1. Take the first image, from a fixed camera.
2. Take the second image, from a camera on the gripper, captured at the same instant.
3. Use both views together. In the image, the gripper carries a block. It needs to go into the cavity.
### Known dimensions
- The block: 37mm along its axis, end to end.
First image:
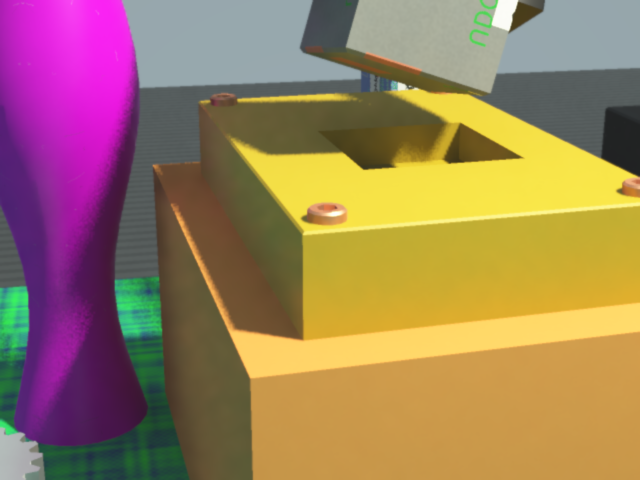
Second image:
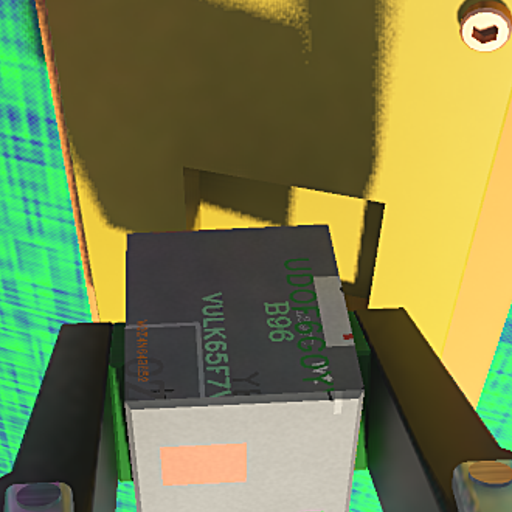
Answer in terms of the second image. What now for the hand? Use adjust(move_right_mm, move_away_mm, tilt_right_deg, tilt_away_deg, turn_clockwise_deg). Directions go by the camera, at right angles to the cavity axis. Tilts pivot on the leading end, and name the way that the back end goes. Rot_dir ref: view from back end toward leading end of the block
adjust(5.7, 1.5, -17, 13, 1)
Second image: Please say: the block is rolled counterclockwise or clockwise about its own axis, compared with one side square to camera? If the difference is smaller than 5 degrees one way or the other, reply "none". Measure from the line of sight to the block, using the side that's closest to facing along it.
none
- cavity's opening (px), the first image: (416, 144)
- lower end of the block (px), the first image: (389, 73)
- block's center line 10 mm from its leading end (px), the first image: (403, 25)
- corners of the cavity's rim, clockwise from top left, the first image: (317, 131), (460, 122), (525, 158), (363, 170)
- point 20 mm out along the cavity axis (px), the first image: (419, 47)
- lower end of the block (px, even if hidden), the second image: (227, 301)
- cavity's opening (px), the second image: (278, 255)
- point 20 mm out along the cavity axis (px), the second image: (249, 342)
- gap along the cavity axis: 15 mm
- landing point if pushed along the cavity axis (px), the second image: (249, 239)
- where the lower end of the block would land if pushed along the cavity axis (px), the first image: (388, 142)
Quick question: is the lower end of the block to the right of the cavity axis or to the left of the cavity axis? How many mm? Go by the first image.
6 mm left
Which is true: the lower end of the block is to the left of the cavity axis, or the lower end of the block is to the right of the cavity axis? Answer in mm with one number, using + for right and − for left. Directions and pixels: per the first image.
-6
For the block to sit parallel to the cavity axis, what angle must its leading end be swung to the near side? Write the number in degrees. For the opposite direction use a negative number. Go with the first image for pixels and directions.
-15
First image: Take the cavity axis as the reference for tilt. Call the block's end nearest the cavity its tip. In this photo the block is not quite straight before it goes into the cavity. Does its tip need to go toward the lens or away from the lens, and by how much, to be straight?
Away from the lens, 15°
